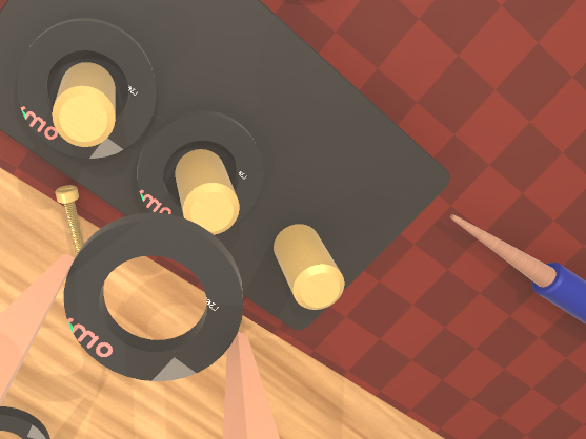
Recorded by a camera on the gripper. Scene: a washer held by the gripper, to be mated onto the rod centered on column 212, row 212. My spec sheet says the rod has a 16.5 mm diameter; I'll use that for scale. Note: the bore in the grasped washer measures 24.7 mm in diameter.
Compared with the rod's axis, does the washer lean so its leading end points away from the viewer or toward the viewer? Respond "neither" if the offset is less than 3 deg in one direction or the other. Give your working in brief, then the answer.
Leading end at (155, 294)
10 mm back along its center line: (151, 314)
If it were straight, that would be at (157, 317)
The difference has a component of 3.7 px toward the viewer
At about 3.82 px/mm, that's 3.7 / 3.82 = 1.0 mm
Its rear end leans asin(1.0 / 10) = 6° that way, so its leading end points away from the viewer
Answer: Away
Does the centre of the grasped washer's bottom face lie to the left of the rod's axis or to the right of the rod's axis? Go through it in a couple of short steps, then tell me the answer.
Leading end at (155, 294), rod at (212, 212)
Gap along the axis ≈ 39.3 mm
Pushed straight on, it lands at (148, 225)
Its miss has a component of 64.7 px to the left
Scale that way ≈ 3.49 px/mm
Offset = 64.7 / 3.49 = 18.5 mm
Answer: Left
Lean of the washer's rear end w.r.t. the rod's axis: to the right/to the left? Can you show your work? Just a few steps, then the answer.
Leading end at (155, 294)
10 mm back along its center line: (151, 314)
If it were straight, that would be at (157, 317)
The difference has a component of 5.8 px to the left
At about 4.5 px/mm, that's 5.8 / 4.5 = 1.3 mm
Its rear end leans asin(1.3 / 10) = 7° that way, so its leading end points to the right
Answer: Left
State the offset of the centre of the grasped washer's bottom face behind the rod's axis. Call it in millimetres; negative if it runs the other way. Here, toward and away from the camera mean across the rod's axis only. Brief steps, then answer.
Leading end at (155, 294), rod at (212, 212)
Gap along the axis ≈ 39.3 mm
Pushed straight on, it lands at (148, 225)
Its miss has a component of 0.7 px away from the viewer
Scale that way ≈ 3.18 px/mm
Offset = 0.7 / 3.18 = 0.2 mm
Answer: 0.2
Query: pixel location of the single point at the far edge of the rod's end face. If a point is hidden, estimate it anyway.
(215, 231)
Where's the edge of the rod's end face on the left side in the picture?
(190, 216)
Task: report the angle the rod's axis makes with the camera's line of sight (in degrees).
24 deg
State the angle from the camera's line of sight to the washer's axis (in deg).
27 deg
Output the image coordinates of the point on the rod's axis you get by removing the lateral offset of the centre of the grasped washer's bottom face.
(232, 278)
